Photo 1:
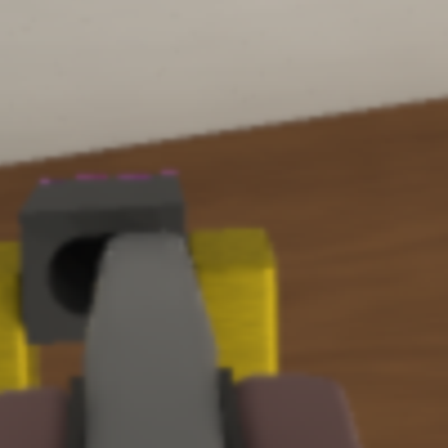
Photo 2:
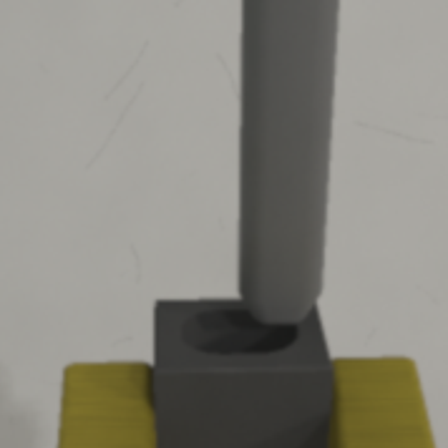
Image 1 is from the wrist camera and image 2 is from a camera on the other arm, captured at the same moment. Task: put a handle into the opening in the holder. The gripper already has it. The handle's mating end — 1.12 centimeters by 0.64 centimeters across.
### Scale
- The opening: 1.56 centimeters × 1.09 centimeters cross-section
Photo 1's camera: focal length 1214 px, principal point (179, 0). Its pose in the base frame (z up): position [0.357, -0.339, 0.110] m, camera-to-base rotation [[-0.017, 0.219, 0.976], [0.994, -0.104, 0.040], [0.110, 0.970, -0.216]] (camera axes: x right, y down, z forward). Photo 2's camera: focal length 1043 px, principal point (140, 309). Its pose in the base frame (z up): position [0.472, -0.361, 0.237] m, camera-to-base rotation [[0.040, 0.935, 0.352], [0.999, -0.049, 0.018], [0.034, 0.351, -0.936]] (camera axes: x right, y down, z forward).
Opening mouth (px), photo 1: (105, 274)
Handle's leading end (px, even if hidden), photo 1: (145, 253)
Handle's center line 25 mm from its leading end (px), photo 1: (146, 283)
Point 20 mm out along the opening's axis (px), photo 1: (101, 307)
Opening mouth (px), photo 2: (238, 330)
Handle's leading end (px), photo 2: (279, 316)
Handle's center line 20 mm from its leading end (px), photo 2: (284, 176)
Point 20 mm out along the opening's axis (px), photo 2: (241, 192)
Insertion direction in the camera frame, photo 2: [0.03, 0.85, 0.52]
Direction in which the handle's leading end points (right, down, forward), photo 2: [0.03, 0.87, 0.49]
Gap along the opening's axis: 0.5 mm
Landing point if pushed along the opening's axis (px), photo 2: (278, 319)
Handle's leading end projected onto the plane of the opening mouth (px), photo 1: (145, 252)
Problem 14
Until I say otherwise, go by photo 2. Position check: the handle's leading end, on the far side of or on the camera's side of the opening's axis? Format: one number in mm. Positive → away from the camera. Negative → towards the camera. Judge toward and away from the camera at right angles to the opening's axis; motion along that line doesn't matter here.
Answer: 3.2
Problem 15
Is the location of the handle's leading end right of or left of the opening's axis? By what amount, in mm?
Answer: 5.2 mm right
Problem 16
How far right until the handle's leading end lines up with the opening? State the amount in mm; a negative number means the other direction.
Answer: -5.2
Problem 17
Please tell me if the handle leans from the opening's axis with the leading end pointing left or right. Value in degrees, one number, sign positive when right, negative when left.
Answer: 0
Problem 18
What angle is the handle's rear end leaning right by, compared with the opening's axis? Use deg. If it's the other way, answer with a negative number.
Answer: 0
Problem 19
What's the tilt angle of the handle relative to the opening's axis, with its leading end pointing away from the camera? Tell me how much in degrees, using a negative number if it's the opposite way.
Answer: -2
